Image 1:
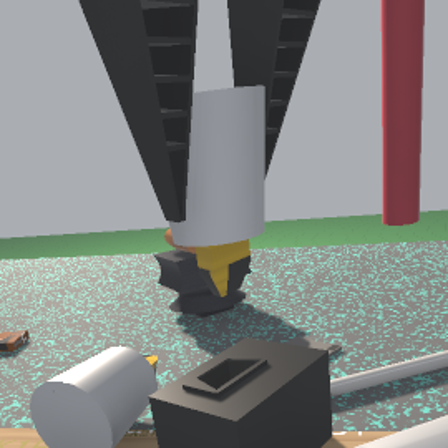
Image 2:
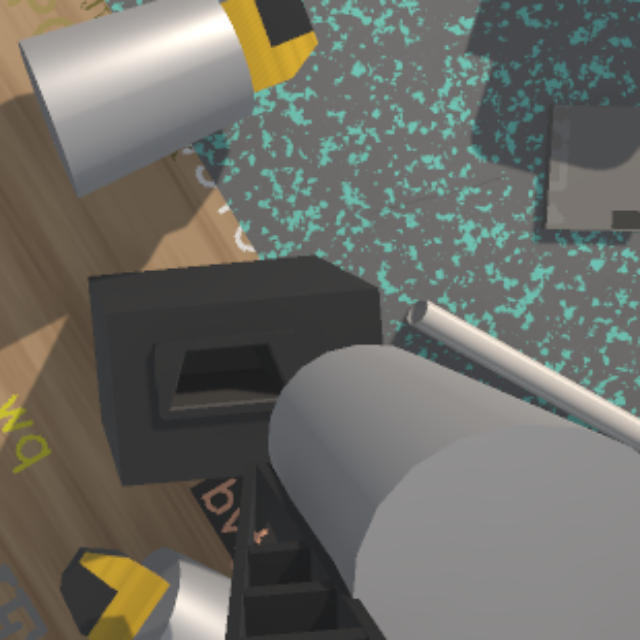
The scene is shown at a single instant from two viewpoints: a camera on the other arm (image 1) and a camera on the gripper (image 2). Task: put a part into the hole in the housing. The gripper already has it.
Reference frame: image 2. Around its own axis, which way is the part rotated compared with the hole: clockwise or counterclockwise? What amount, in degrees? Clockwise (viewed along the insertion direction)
0.0°
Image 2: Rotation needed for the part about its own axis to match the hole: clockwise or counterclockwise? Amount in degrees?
0.0°
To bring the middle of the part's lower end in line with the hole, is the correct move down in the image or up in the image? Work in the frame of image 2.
Down
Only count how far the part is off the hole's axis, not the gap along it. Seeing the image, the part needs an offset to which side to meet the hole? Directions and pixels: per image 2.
The left
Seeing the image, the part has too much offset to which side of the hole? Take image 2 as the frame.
The right
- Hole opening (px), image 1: [225, 370]
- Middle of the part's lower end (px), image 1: [225, 291]
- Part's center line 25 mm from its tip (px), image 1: [217, 221]
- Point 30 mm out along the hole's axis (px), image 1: [215, 291]
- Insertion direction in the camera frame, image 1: [0.13, 0.91, 0.40]
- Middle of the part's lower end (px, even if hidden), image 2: [320, 395]
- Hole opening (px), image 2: [228, 376]
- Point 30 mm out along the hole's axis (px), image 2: [272, 429]
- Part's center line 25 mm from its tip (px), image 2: [379, 451]
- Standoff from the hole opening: 26.3 mm
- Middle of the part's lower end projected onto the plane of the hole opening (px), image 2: [276, 353]
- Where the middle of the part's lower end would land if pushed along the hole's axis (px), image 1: [234, 358]
